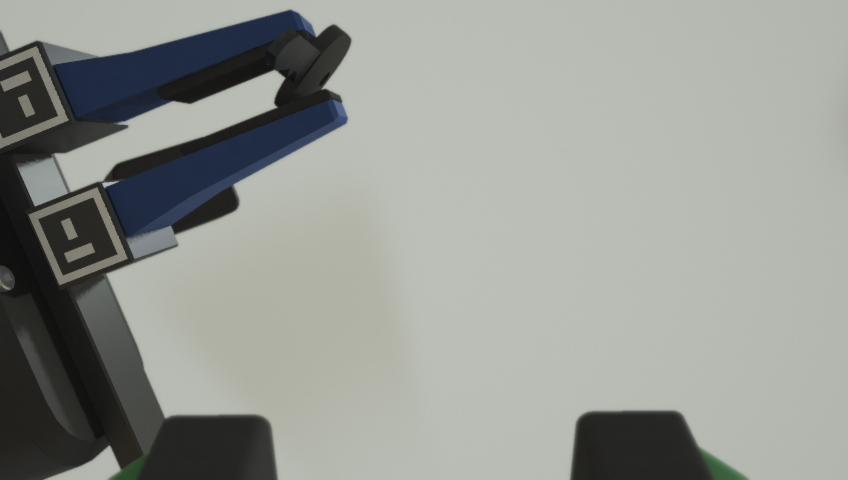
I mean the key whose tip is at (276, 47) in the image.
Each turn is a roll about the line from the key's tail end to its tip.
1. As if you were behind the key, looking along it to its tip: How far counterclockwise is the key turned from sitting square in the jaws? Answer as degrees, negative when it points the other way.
-31
